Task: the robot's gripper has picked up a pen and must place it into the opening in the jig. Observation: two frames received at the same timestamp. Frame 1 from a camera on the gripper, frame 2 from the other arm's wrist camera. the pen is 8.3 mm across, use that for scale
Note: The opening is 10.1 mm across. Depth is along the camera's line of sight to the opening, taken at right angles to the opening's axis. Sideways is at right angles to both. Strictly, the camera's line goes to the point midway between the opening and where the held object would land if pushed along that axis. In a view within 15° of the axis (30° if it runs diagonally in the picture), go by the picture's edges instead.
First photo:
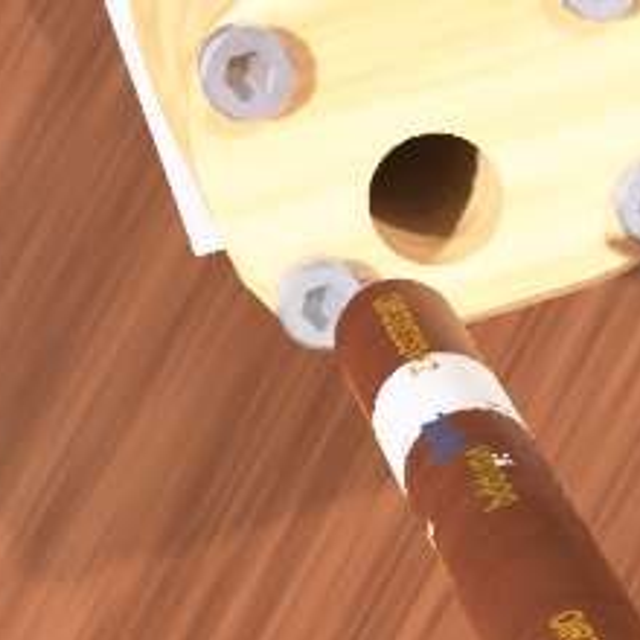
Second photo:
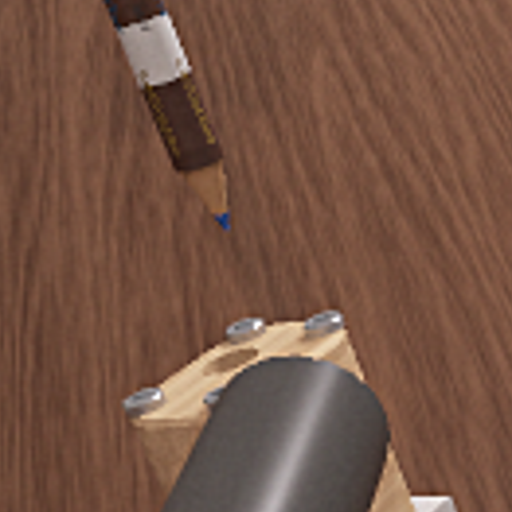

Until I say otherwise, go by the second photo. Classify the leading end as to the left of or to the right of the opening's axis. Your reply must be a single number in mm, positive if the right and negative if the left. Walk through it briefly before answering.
Leading end at [227, 229], opening at [230, 361]
Gap along the axis ≈ 20.4 mm
Pushed straight in, it lands at [272, 338]
Its miss has a component of 47.9 px to the right
Scale that way ≈ 6.13 px/mm
Offset = 47.9 / 6.13 = 7.8 mm
Answer: +7.8
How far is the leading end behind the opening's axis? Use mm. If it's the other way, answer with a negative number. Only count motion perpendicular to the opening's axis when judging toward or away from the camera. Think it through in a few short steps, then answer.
The second photo: leading end at [227, 229], opening at [230, 361]
The first photo: leading end at [366, 283], opening at [436, 200]
Let g be the gap along the axis, d the offset away from the second photo's camera, and s the offset to the right in the second photo
s ≈ 7.8 mm
In the second photo it looks 20.5 mm out along the axis: 0.96 g + 0.29 d = 20.5
In the first photo it looks -7.1 mm across the axis (right is positive): -0.86 d - 0.51 s = -7.1
Solving: g = 20.3 mm, d = 3.6 mm
Answer: +3.6
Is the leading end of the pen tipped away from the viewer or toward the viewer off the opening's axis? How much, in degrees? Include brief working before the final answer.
If it were straight, the pen would be seen about 77° from end-on
It's seen about 77° from end-on
Its back end leans 77 - 77 = 0°
Answer: 0°
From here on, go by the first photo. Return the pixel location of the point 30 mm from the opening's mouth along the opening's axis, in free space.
[521, 331]
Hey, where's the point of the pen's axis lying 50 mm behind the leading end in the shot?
[520, 559]
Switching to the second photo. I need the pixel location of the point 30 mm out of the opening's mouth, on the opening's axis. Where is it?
[160, 196]
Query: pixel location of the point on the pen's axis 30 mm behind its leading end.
[156, 58]
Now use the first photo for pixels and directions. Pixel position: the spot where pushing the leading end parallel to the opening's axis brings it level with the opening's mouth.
[318, 196]
